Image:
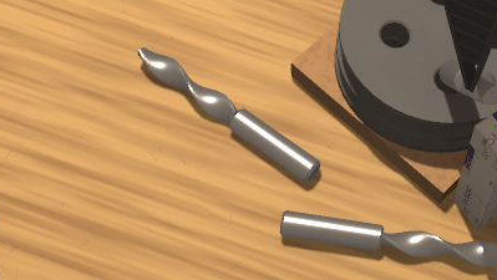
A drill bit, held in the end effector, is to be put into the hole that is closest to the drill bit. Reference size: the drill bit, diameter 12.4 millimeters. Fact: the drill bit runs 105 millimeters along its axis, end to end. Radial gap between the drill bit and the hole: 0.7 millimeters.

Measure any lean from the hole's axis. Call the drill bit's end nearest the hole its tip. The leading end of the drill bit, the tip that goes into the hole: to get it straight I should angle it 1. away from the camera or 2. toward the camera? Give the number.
2
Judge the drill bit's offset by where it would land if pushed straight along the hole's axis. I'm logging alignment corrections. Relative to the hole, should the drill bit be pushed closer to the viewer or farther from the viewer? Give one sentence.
It should be pushed closer to the viewer.
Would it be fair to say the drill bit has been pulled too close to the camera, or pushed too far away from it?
pushed
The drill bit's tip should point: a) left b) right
b
